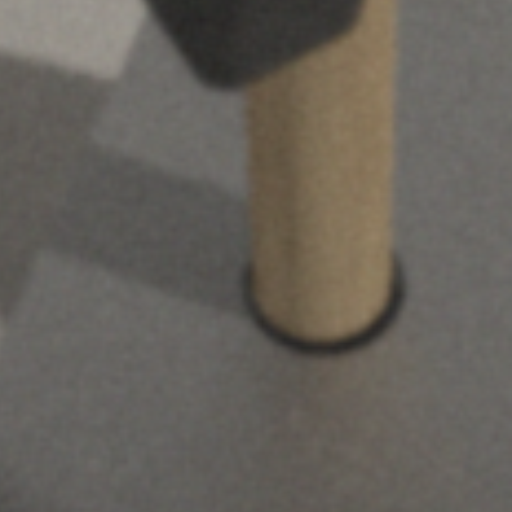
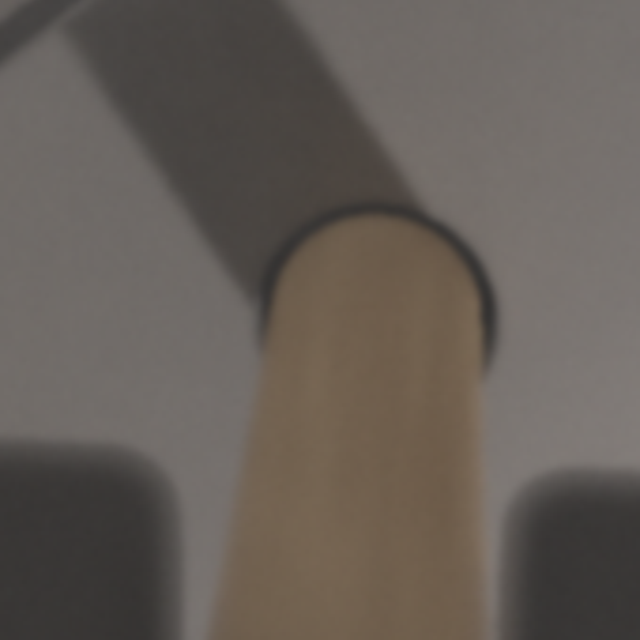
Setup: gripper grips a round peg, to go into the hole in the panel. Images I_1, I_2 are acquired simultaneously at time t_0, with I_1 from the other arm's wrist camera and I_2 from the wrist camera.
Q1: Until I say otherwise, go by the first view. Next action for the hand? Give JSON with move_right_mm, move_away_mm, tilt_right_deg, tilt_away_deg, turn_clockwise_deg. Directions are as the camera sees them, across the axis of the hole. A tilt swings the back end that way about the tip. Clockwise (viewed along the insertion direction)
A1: {"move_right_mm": 0.1, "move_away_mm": -0.2, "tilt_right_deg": 0, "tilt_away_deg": 0, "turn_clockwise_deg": 0}
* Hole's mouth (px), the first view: (324, 286)
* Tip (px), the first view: (321, 281)
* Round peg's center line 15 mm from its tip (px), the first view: (318, 83)
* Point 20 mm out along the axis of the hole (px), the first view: (320, 13)
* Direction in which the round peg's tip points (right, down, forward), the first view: [0.01, 0.49, 0.87]
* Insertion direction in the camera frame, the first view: [0.01, 0.49, 0.87]
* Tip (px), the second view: (376, 315)
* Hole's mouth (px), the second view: (376, 321)
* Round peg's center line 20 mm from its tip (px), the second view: (354, 576)
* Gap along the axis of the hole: 0.2 mm
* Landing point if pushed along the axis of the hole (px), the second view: (376, 314)
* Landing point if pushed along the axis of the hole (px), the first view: (321, 283)
